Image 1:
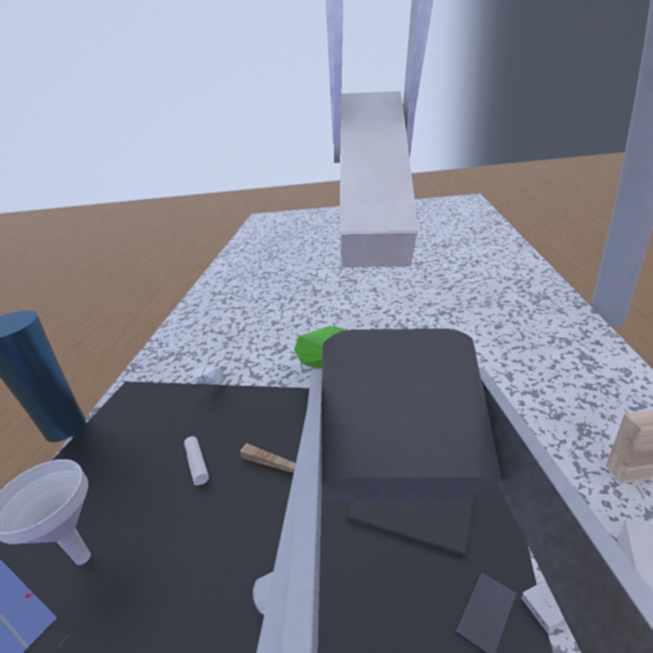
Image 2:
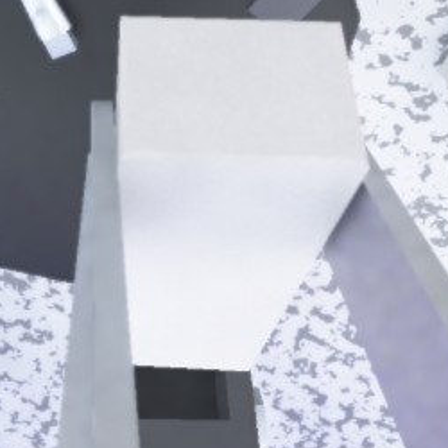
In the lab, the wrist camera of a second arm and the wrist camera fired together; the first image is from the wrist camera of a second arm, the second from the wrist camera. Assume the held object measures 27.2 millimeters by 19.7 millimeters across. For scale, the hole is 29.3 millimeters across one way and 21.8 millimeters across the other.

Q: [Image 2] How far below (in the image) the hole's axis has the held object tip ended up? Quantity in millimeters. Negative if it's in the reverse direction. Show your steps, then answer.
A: Tip at (175, 315), hole at (165, 370)
Gap along the axis ≈ 45.6 mm
Pushed straight in, it lands at (163, 370)
Its miss has a component of 0.2 px down in the image
Scale that way ≈ 4.39 px/mm
Offset = 0.2 / 4.39 = 0.0 mm
Answer: 0.0
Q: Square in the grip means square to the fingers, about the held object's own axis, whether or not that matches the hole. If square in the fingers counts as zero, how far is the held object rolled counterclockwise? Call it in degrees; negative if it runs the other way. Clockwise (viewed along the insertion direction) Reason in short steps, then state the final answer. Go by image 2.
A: Across its tip, its midline runs from (110, 312) to (240, 319)
Square in the fingers, that would run from (110, 315) to (240, 316)
So it's rolled about 3° clockwise
Answer: -3
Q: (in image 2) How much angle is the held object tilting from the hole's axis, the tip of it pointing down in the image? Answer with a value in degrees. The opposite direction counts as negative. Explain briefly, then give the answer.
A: Tip at (175, 315)
50 mm back along its center line: (202, 212)
If it were straight, that would be at (195, 218)
The difference has a component of 6.4 px up in the image
At about 6.36 px/mm, that's 6.4 / 6.36 = 1.0 mm
Its tail end leans asin(1.0 / 50) = 1° that way, so its tip points down in the image
Answer: 1
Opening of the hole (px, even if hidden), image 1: (387, 364)
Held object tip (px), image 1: (377, 251)
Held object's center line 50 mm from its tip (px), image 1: (372, 162)
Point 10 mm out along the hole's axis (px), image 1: (385, 336)
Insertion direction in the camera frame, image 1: [0.00, 0.87, -0.49]
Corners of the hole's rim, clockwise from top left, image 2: (104, 323), (220, 324), (230, 420), (106, 418)
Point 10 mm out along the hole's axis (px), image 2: (167, 359)
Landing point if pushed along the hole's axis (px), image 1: (386, 364)
